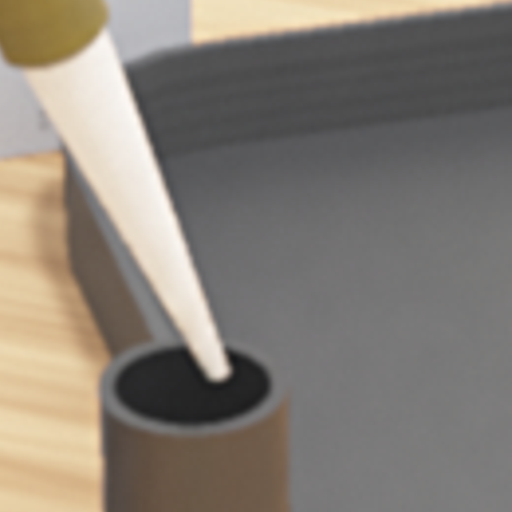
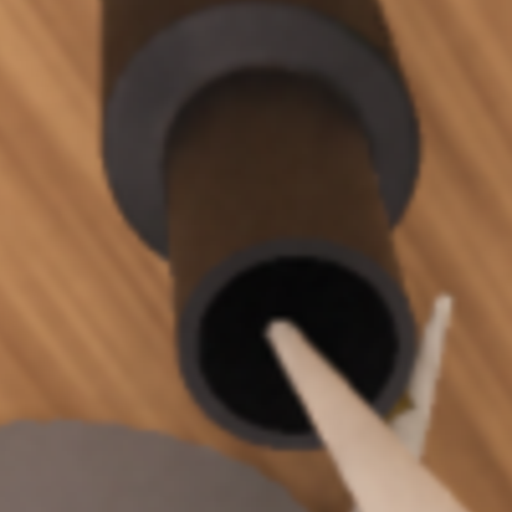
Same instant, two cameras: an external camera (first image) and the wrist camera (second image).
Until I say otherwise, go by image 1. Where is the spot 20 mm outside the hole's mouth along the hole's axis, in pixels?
x=187, y=192
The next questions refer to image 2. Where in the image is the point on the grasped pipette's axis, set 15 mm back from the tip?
x=363, y=447
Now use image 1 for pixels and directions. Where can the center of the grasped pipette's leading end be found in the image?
x=218, y=372
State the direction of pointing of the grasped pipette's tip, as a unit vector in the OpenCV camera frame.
[0.39, 0.82, 0.42]
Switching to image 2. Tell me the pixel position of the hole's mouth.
x=298, y=346
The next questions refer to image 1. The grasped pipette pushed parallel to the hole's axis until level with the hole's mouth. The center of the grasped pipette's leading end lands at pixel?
x=218, y=389
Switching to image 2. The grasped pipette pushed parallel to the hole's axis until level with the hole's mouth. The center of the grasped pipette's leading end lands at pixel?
x=278, y=321
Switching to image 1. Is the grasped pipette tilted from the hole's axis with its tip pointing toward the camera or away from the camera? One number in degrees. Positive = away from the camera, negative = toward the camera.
3
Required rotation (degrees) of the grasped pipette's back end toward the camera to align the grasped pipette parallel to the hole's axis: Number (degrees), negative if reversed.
-3
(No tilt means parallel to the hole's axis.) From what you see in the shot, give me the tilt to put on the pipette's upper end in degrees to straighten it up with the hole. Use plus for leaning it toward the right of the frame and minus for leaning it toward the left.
21°
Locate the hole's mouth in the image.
x=192, y=384
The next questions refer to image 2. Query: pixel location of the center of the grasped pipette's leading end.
x=279, y=330
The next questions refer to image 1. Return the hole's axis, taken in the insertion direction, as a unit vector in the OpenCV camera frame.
[0.03, 0.91, 0.42]
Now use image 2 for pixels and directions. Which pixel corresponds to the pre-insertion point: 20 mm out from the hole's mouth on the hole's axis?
x=320, y=470
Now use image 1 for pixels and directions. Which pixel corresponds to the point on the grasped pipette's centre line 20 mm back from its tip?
x=134, y=198
